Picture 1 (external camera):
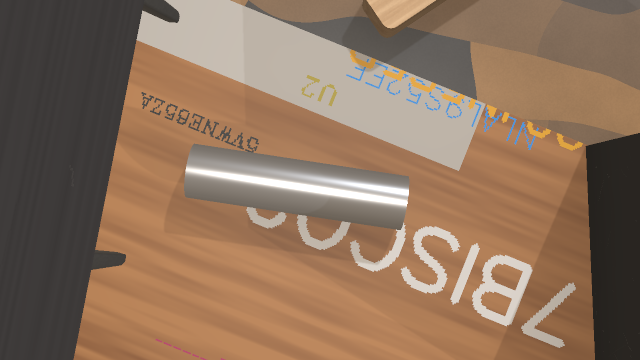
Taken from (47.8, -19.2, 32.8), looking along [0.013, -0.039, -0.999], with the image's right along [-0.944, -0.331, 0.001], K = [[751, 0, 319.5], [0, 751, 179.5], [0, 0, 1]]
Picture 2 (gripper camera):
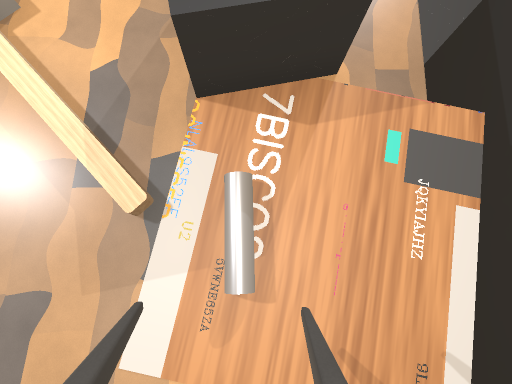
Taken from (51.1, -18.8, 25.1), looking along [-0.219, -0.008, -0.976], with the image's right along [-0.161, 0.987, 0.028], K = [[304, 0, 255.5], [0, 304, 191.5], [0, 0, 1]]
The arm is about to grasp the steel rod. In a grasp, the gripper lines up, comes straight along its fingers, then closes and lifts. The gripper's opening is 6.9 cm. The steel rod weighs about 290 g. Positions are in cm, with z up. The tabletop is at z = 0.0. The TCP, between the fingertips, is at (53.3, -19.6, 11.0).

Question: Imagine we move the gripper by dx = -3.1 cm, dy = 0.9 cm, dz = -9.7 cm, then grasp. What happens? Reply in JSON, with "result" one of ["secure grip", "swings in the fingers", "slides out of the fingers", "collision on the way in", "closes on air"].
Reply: {"result": "secure grip"}

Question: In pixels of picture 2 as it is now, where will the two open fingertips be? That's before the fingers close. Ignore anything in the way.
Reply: (206, 246) and (295, 250)

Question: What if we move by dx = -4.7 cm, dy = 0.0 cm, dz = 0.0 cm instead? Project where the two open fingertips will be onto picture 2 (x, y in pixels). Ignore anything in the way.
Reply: (167, 200) and (313, 206)
